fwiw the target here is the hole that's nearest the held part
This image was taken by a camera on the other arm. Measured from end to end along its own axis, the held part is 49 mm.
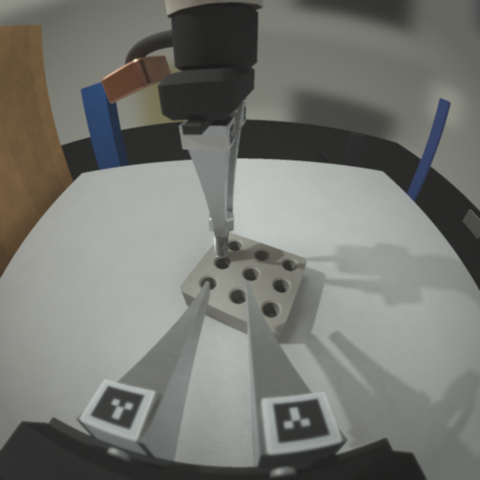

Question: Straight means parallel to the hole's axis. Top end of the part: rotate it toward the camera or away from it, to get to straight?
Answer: Toward
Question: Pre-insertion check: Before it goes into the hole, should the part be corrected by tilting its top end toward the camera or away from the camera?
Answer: Its top end should be tilted 10° toward the camera.
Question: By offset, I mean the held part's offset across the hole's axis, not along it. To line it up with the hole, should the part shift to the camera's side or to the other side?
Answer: the camera's side
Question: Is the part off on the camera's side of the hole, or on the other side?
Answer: the other side
